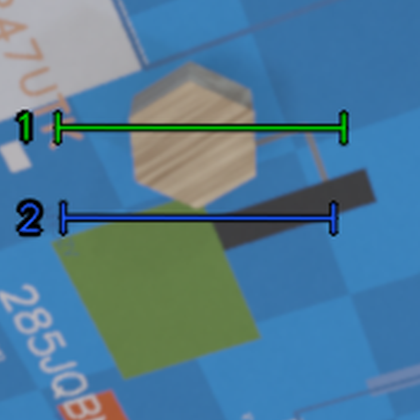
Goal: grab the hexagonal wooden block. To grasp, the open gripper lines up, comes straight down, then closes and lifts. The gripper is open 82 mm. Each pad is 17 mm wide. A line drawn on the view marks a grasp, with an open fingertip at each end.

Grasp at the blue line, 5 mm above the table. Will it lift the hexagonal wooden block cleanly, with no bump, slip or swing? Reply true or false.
false
